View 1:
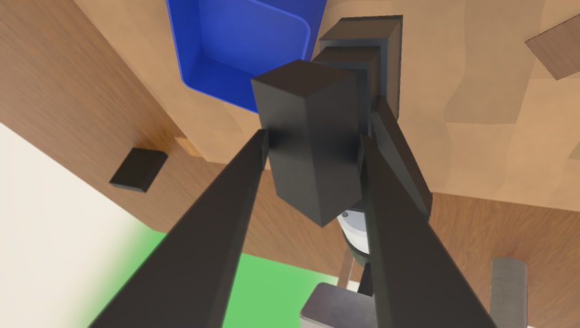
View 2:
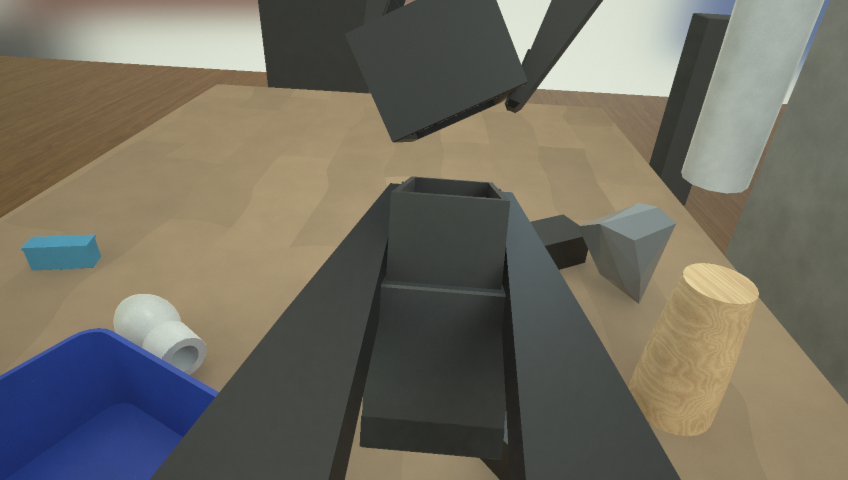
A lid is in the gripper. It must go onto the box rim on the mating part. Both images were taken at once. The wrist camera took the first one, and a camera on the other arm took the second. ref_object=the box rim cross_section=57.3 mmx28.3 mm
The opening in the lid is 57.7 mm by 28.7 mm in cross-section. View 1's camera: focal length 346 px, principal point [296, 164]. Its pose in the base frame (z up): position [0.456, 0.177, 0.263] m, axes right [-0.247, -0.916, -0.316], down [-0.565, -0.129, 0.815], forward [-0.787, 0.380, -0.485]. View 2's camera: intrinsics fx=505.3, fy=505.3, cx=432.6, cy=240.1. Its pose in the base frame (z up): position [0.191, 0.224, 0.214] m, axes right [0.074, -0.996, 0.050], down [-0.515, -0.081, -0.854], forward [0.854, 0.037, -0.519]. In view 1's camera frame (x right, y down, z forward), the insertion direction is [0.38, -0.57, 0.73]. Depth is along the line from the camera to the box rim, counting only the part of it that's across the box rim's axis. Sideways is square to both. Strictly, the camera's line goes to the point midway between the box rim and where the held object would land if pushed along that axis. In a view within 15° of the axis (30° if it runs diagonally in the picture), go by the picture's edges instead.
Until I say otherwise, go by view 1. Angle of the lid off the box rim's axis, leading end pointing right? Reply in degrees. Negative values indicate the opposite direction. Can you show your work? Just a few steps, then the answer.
Leading end at [331, 131]
20 mm back along its center line: [298, 150]
If it were straight, that would be at [317, 155]
The difference has a component of 18.5 px left
At about 2.35 px/mm, that's 18.5 / 2.35 = 7.9 mm
Its tail end leans asin(7.9 / 20) = 23° that way, so its leading end points right
Answer: 23
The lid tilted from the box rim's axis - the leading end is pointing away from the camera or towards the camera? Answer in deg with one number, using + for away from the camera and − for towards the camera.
-15
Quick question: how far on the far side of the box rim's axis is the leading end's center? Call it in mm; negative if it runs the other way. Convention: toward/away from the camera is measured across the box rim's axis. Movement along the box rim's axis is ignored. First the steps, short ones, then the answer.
View 1: leading end at [331, 131], box rim at [343, 117]
View 2: leading end at [457, 118], box rim at [451, 186]
Let g be the gap along the axis, d the offset away from view 1's camera, and s the offset to the right in view 1
s ≈ -1.2 mm
In view 1 it looks 8.2 mm out along the axis: 0.54 g + 0.84 d + 0.01 s = 8.2
In view 2 it looks 19.5 mm out along the axis: 1.0 g - 0.07 d - 0.04 s = 19.5
Solving: g = 19.3 mm, d = -2.6 mm
Answer: -2.6
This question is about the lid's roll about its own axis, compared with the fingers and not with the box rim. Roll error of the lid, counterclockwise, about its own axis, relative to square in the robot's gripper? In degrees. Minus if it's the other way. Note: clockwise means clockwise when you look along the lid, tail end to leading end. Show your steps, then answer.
Across its leading end, its midline runs from [325, 65] to [336, 184]
Square in the fingers, that would run from [338, 70] to [326, 177]
So it's rolled about 14° counterclockwise
Answer: 14
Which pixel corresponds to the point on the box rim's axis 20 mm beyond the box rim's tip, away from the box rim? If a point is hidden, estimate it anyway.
[331, 137]
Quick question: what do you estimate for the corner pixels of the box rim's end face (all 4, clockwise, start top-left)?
[311, 61], [370, 61], [371, 166], [322, 160]
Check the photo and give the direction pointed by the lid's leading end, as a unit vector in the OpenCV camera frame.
[0.76, -0.46, 0.46]
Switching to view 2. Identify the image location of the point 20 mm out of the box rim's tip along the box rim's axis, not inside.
[456, 115]
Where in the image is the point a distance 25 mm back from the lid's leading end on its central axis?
[423, 35]
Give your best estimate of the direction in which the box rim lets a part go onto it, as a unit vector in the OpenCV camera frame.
[-0.07, 0.98, 0.19]
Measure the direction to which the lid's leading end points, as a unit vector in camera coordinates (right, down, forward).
[0.40, 0.90, 0.17]
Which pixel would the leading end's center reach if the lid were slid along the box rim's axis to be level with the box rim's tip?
[452, 185]
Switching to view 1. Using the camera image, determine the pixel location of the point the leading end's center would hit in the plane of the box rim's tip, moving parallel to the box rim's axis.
[343, 112]
